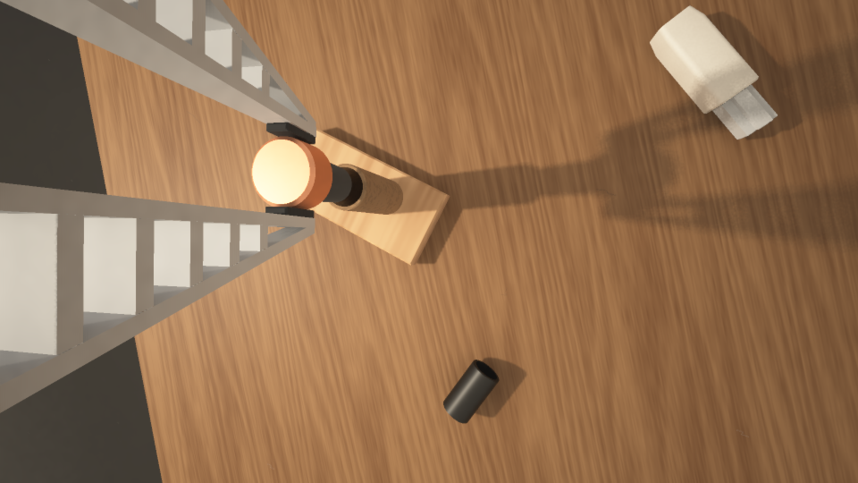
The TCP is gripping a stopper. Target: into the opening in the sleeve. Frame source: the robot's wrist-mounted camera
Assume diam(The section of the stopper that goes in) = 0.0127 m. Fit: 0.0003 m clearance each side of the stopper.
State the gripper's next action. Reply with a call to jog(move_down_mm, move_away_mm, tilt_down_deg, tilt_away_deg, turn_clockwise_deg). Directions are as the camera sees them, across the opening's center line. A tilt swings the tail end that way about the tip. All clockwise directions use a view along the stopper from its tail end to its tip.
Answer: jog(0.1, -0.1, 0, 0, 0)
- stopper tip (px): (335, 184)
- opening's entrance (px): (344, 186)
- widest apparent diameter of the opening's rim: 40 px
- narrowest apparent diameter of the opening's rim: 36 px
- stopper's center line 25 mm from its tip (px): (290, 174)
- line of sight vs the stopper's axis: 27 degrees
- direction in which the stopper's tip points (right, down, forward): [0.21, -0.04, 0.98]
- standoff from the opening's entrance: 6.8 mm
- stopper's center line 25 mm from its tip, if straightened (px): (290, 173)
